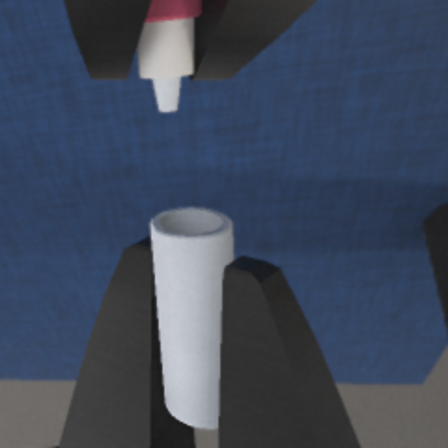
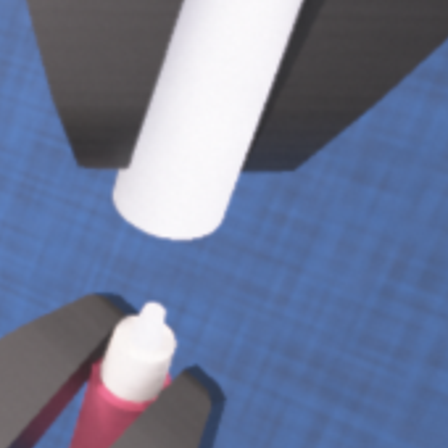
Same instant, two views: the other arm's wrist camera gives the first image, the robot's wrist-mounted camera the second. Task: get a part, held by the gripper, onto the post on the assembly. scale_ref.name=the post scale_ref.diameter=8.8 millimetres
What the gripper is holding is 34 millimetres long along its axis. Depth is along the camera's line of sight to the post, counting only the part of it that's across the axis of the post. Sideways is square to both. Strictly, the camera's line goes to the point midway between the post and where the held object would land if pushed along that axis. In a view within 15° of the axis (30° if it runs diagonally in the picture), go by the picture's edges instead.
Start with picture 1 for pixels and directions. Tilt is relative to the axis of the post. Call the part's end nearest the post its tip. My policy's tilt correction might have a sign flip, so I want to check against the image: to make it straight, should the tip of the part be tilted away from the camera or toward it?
The tip should be tilted away from the camera.
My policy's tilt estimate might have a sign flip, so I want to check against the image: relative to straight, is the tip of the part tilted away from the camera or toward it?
The tip is tilted toward the camera.
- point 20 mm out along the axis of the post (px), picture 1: (174, 229)
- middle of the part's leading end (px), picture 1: (190, 221)
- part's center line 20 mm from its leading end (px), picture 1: (197, 331)
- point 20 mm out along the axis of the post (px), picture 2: (193, 197)
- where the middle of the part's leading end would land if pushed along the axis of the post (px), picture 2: (134, 307)
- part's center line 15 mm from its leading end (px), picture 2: (200, 94)
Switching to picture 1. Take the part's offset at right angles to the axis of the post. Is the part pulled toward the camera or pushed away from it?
pulled
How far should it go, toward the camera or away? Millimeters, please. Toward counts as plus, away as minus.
-1 mm
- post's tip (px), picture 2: (154, 311)
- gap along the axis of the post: 18 mm
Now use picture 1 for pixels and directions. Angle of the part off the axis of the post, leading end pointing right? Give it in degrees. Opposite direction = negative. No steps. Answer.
-1
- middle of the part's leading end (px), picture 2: (166, 205)
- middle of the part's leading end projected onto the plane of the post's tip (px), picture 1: (184, 110)
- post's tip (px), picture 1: (168, 110)
